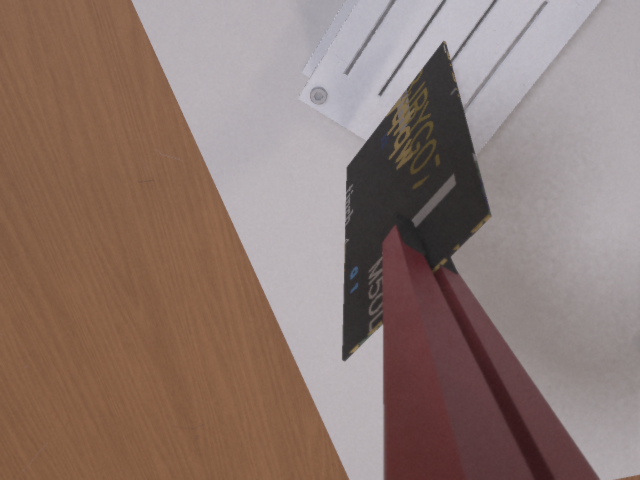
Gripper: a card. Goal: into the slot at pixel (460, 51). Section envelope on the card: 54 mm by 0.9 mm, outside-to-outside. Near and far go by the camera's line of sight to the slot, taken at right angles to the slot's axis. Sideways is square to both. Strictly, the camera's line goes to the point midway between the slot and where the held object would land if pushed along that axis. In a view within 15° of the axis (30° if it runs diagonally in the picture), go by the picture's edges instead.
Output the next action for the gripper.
Swing the card's rear end 6 degrees to the right and 8 degrees toward the viewer, pivoting on its tip. Shift the card 27 mm to the right and 2 mm toward the viewer. Then guide it straight in.

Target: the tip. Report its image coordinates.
(392, 108)

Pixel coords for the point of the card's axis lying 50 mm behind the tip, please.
(400, 200)

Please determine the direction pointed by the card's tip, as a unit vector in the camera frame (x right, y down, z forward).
[0.05, -0.64, 0.77]

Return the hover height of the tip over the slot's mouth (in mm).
17 mm

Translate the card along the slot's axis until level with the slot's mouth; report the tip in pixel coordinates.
(388, 93)
